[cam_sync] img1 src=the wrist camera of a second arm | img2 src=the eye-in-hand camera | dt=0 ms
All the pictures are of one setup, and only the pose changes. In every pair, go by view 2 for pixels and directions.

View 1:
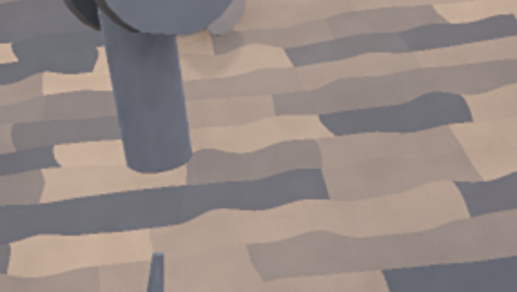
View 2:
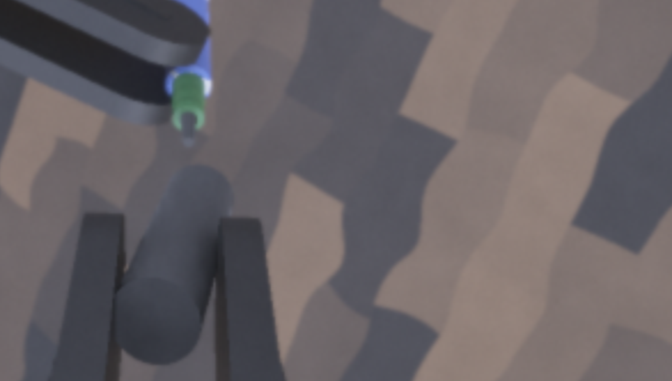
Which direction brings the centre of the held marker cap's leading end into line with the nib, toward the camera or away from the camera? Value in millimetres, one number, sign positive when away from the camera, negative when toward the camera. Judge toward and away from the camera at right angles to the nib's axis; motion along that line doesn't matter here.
0
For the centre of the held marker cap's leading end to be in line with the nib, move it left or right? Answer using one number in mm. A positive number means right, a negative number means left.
-2
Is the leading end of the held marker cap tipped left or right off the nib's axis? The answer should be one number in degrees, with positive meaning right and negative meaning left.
8

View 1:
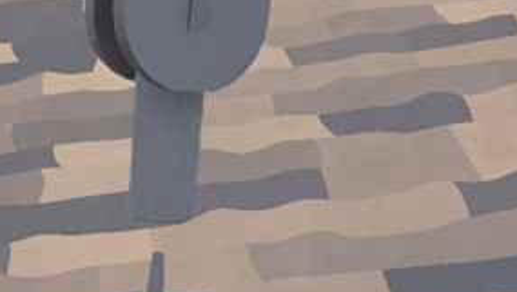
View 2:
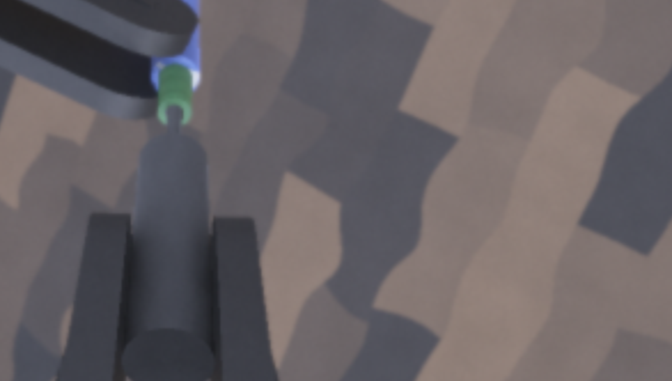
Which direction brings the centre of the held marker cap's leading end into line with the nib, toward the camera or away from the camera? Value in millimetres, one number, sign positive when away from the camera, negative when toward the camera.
0
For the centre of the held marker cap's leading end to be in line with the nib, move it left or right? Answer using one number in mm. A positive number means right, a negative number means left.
0
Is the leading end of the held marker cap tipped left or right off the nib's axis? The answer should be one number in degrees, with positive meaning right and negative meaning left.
0

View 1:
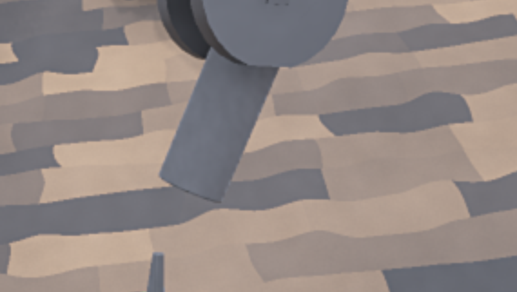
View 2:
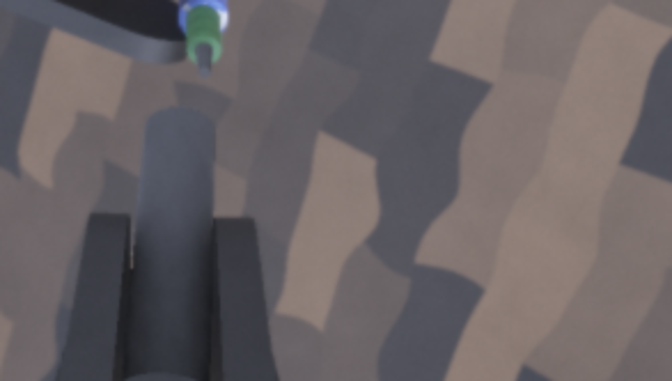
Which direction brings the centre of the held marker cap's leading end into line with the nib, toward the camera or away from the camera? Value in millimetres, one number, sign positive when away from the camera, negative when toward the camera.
-3
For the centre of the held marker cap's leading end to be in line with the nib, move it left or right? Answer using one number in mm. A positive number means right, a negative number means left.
4
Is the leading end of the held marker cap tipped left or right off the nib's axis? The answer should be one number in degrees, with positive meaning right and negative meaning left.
2

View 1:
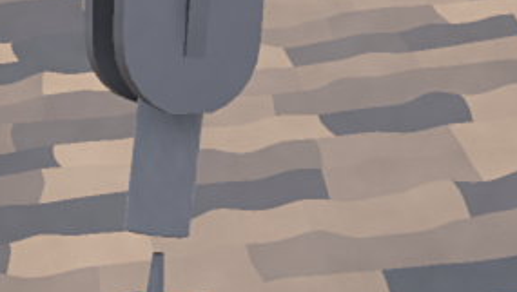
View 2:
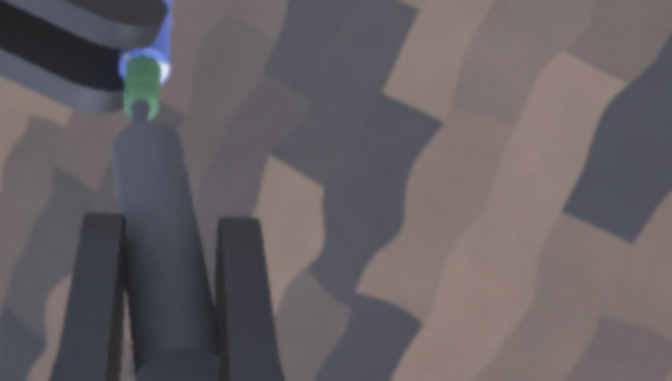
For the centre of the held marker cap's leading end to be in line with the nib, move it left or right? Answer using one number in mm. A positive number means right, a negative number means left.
-1
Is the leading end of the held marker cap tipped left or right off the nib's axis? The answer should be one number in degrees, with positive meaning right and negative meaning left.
-9

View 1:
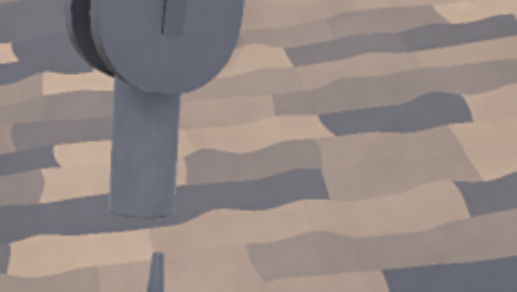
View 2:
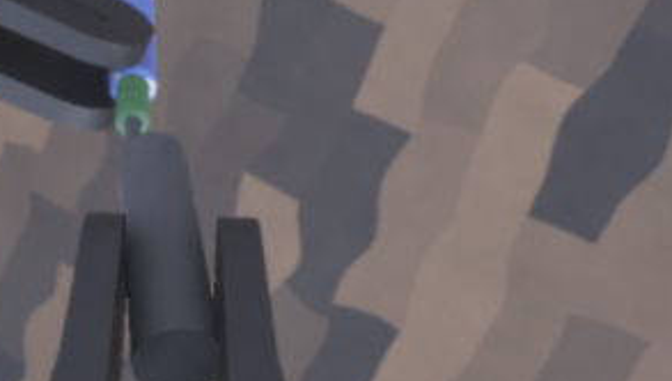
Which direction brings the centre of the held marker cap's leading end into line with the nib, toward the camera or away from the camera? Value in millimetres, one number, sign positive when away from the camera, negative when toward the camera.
2
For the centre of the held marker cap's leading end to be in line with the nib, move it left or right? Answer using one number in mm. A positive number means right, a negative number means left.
-3
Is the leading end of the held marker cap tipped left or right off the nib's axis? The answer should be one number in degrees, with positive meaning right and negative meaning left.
-3

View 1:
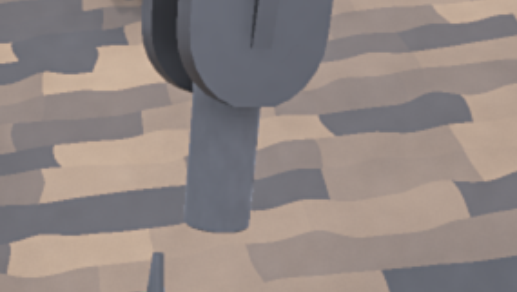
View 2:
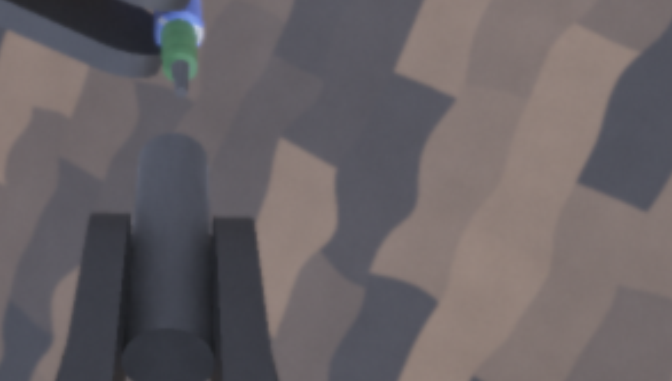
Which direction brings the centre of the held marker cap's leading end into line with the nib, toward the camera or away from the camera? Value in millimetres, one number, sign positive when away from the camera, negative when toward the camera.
-9
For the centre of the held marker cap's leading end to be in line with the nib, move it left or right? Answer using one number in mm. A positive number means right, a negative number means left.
2
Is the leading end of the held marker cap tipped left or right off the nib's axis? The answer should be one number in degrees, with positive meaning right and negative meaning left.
2
